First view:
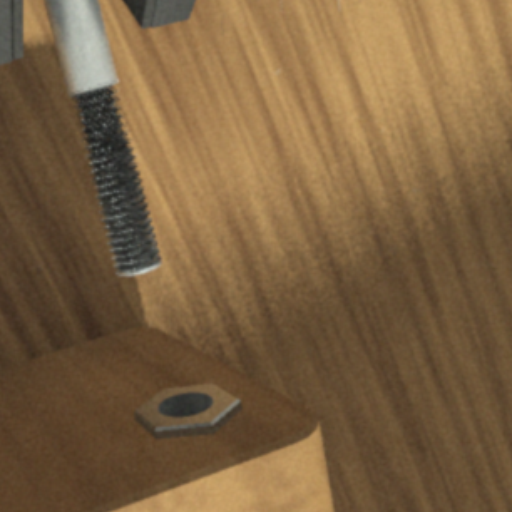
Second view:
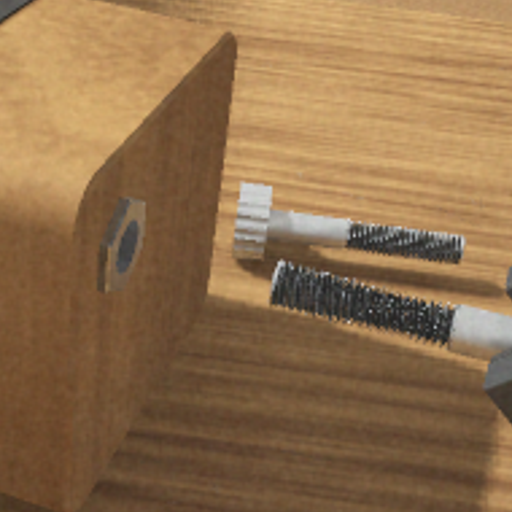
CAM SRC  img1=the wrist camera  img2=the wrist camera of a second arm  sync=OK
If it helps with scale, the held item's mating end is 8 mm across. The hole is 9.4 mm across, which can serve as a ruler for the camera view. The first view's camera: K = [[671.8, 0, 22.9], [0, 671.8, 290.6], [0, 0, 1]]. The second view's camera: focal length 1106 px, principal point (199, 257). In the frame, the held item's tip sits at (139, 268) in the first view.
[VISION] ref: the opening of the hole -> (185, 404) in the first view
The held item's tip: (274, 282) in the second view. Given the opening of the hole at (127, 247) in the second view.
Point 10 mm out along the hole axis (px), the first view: (173, 349)
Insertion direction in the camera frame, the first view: [0.25, 0.94, 0.22]
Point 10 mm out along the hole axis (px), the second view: (184, 262)
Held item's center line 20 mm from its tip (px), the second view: (396, 313)
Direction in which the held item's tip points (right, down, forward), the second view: [-0.95, -0.24, 0.20]
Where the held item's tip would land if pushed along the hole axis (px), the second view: (133, 243)
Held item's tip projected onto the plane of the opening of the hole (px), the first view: (169, 407)
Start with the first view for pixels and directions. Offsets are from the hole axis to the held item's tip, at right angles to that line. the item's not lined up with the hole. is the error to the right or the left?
to the left
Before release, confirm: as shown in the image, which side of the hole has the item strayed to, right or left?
Left
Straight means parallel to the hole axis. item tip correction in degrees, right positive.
-2
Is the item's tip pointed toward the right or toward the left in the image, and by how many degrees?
Toward the right, 2°
